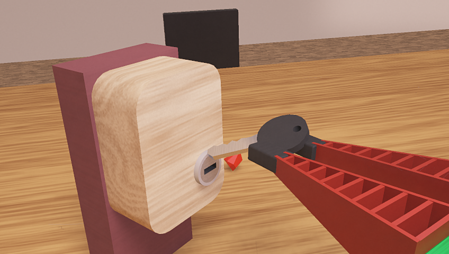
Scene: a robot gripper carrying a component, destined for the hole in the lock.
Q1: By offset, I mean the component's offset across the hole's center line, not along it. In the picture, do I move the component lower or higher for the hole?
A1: Move it lower in the picture.

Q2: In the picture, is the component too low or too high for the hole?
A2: It's too high in the picture.

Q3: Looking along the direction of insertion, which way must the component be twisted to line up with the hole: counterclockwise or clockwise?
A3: clockwise

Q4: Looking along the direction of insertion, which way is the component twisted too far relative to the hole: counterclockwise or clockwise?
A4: counterclockwise

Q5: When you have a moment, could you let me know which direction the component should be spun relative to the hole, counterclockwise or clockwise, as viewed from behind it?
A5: Clockwise

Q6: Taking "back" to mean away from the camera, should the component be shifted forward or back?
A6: back

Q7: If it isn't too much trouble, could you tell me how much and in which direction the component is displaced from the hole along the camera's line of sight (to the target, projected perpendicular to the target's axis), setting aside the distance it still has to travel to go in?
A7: 6.9 mm toward the camera

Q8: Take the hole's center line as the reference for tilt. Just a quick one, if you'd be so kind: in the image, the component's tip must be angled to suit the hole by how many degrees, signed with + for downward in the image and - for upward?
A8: -31°

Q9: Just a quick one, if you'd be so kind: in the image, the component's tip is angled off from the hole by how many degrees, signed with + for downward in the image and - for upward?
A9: +31°

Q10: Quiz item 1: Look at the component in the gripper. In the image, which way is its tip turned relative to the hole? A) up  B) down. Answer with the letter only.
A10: B

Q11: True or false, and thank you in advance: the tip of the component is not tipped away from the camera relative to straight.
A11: True
